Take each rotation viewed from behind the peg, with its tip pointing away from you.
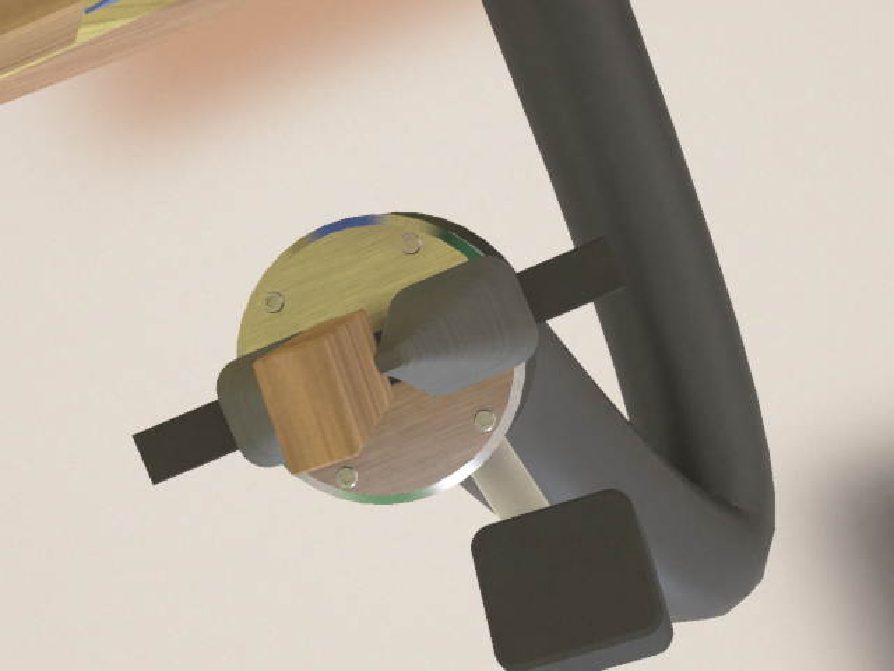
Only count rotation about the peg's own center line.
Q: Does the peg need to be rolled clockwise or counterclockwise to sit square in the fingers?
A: Clockwise
